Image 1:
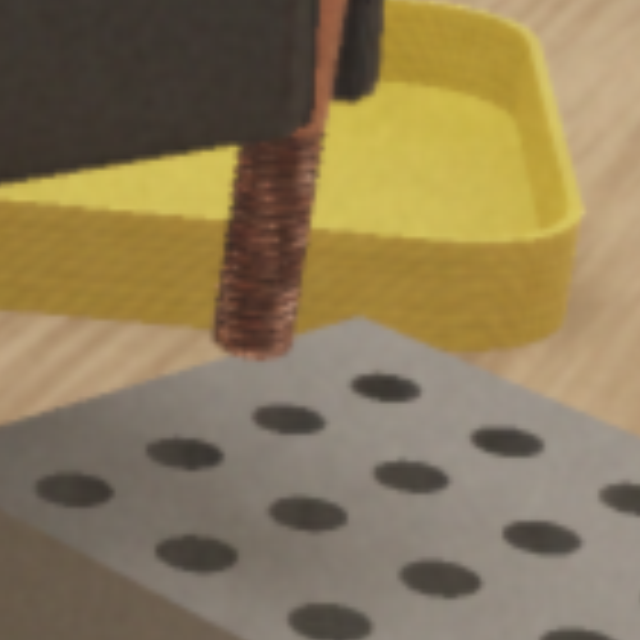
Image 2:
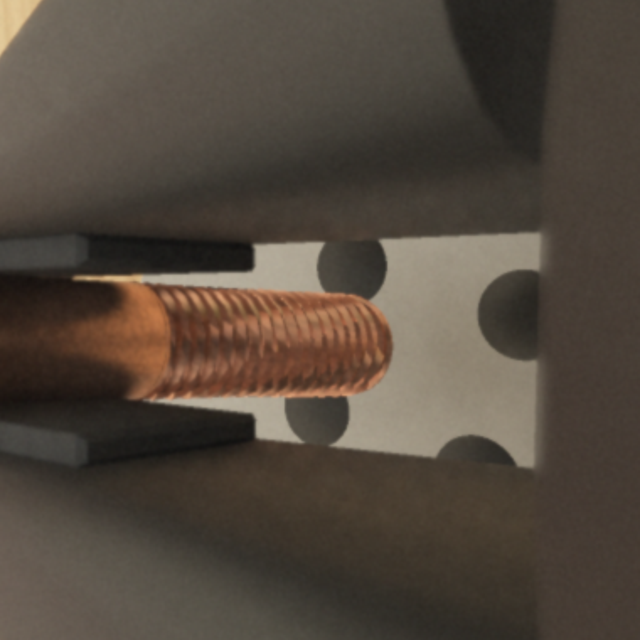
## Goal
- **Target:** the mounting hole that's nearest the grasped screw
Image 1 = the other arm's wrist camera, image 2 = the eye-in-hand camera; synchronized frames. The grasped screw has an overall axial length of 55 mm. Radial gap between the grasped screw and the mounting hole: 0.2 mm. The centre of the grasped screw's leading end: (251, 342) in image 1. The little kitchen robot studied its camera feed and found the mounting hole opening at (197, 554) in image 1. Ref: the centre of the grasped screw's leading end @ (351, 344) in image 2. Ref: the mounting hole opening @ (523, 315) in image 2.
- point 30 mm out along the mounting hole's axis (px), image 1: (218, 324)
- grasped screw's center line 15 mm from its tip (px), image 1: (268, 224)
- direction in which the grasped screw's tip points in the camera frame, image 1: [-0.13, 0.81, 0.57]
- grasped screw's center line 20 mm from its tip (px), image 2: (200, 341)
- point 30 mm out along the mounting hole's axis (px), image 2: (367, 317)
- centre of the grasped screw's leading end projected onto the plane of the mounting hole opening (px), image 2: (494, 338)
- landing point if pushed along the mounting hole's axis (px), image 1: (230, 553)

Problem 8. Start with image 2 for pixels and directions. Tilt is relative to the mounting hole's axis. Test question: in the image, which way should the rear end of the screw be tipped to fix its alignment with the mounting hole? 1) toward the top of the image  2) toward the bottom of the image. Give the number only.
2

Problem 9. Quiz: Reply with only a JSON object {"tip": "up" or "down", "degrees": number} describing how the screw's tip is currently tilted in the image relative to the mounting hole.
{"tip": "down", "degrees": 2}

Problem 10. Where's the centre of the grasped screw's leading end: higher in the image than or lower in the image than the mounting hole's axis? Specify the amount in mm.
2.5 mm lower

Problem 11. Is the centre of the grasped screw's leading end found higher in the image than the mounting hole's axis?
no

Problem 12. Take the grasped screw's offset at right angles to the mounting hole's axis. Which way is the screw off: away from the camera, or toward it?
away

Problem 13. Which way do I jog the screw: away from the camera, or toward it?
toward

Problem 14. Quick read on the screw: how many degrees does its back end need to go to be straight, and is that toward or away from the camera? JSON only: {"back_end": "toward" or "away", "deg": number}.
{"back_end": "toward", "deg": 4}

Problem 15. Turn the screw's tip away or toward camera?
away
